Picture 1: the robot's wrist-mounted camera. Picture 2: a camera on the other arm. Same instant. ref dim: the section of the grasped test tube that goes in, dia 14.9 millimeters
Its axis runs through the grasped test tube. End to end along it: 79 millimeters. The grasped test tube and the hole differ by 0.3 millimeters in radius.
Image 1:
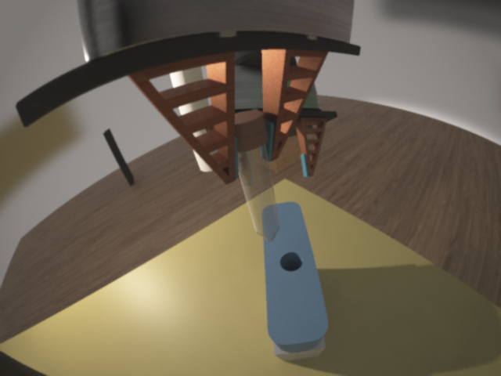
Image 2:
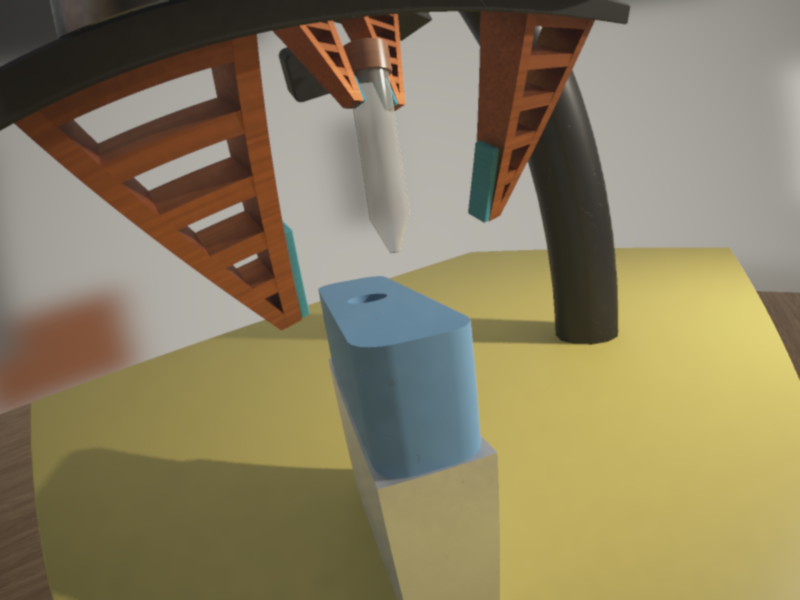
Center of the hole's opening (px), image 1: (291, 261)
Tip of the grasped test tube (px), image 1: (270, 240)
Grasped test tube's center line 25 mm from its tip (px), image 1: (264, 212)
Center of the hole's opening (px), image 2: (367, 298)
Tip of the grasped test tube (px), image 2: (394, 252)
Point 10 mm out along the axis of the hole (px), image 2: (363, 273)
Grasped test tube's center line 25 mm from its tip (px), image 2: (384, 184)
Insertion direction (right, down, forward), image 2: [0.14, 0.97, 0.21]
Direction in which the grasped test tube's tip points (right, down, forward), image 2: [0.15, 0.97, 0.20]
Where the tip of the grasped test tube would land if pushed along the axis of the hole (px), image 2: (401, 296)
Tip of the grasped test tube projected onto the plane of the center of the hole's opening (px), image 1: (273, 254)

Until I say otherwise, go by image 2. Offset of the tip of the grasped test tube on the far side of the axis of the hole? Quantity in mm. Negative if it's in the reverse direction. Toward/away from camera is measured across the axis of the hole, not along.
-5.8

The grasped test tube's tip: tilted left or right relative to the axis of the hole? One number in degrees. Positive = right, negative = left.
0

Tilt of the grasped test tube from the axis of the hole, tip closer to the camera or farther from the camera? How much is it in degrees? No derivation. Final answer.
0°
